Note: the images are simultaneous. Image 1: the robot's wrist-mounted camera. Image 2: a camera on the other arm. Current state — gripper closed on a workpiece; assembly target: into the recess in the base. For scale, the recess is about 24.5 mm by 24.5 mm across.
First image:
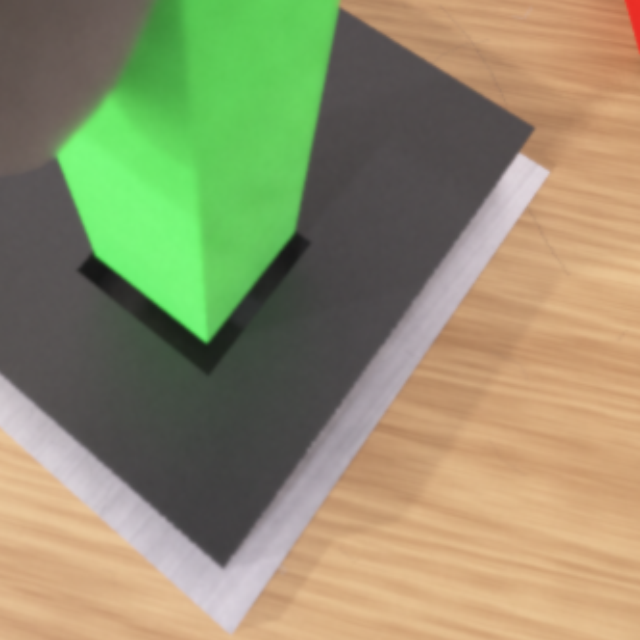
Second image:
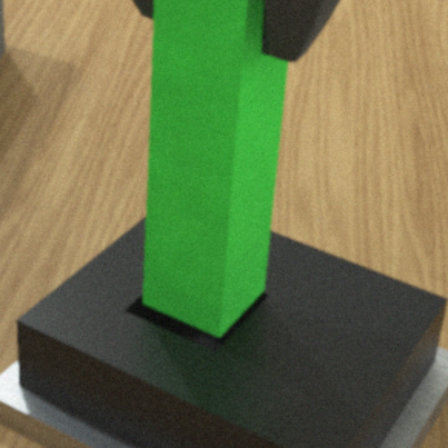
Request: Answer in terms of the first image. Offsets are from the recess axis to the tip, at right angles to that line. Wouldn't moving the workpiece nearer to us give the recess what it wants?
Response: Yes
